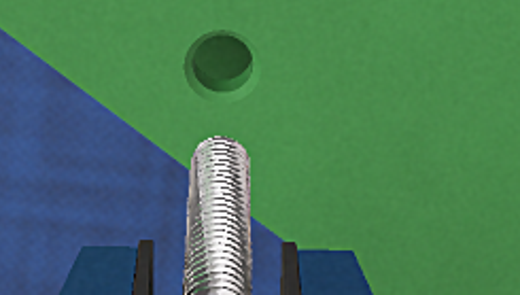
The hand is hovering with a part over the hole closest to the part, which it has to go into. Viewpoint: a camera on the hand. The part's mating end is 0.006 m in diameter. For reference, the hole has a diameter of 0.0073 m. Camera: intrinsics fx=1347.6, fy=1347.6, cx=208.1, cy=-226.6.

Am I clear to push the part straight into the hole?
Yes. It's lined up and straight, so guide it straight in.
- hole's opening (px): x=222, y=66
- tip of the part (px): x=220, y=161
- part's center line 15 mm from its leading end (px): x=218, y=238
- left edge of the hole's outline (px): x=191, y=66
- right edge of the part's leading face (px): x=249, y=162
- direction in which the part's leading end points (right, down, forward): [0.02, -0.18, 0.98]
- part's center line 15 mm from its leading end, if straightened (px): x=218, y=238
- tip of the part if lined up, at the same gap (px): x=220, y=162
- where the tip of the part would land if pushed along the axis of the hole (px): x=222, y=66
